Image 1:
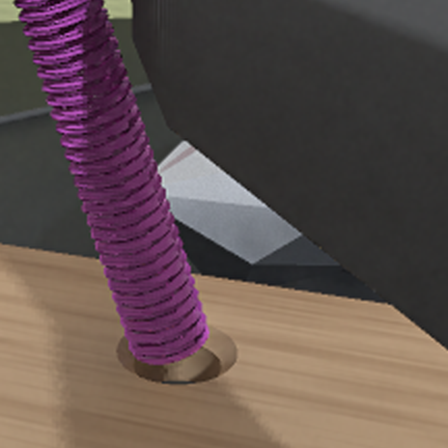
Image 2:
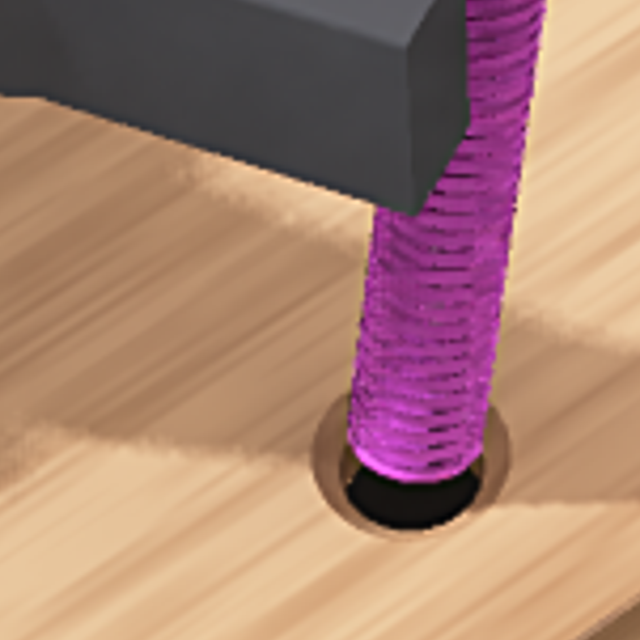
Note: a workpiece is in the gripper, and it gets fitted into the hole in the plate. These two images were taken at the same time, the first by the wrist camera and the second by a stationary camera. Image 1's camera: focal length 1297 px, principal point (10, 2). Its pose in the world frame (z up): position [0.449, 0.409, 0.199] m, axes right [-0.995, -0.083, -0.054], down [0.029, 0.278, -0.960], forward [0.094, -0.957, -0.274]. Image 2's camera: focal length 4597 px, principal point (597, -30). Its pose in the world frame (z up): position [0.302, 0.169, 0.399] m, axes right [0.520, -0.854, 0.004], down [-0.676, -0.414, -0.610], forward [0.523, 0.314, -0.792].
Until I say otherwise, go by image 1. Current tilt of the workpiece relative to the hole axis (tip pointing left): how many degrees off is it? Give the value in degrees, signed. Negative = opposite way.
-14.9
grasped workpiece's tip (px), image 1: (170, 341)
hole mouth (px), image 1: (176, 350)
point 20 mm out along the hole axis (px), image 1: (173, 197)
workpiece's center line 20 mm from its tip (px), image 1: (122, 195)
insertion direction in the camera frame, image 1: [0.05, 0.96, 0.27]
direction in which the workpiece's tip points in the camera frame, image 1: [0.31, 0.91, 0.26]
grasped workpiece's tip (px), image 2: (414, 436)
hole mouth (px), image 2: (411, 454)
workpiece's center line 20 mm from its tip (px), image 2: (441, 232)
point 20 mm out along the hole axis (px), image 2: (403, 301)
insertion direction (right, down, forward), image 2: [0.00, 0.61, 0.79]
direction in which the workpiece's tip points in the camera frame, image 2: [-0.12, 0.77, 0.62]
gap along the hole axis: 1 mm
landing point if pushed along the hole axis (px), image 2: (414, 446)
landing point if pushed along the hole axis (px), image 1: (170, 351)
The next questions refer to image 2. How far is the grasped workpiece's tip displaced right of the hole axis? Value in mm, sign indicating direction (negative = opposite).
0
